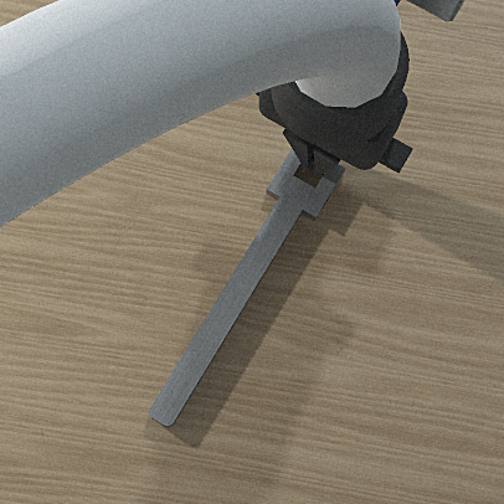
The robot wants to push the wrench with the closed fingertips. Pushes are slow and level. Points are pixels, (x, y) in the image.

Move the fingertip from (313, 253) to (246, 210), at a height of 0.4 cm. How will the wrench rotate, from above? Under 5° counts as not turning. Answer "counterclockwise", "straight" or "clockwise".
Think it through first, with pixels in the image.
In the image, it goes mostly left.
The center of mass is at (249, 273).
The push's line passes above the center of mass.
Pushing left, above the center of mass, turns it counterclockwise.
Answer: counterclockwise
